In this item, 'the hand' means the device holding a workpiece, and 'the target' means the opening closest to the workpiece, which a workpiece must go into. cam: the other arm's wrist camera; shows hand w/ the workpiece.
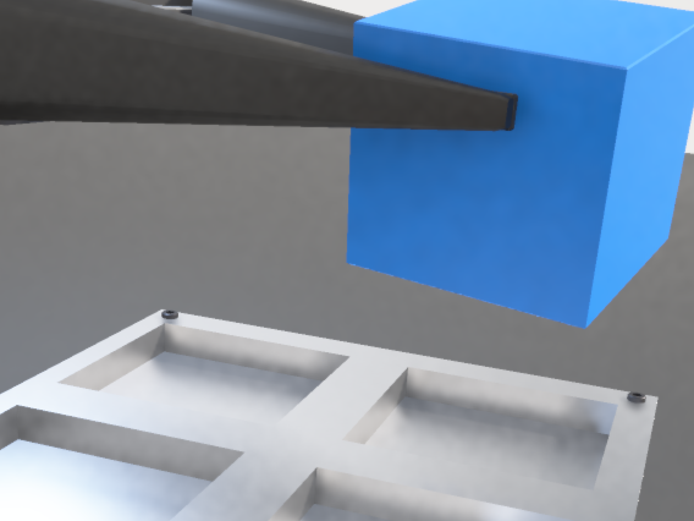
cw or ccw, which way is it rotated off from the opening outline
cw

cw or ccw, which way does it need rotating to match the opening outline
ccw

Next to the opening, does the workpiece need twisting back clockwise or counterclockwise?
counterclockwise

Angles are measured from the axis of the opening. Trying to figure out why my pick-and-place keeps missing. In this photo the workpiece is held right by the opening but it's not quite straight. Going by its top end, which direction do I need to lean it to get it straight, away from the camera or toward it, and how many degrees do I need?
Away from the camera, 10.5°

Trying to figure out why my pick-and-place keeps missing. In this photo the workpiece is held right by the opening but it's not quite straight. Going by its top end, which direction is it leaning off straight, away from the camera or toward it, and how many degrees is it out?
Toward the camera, 10.5°
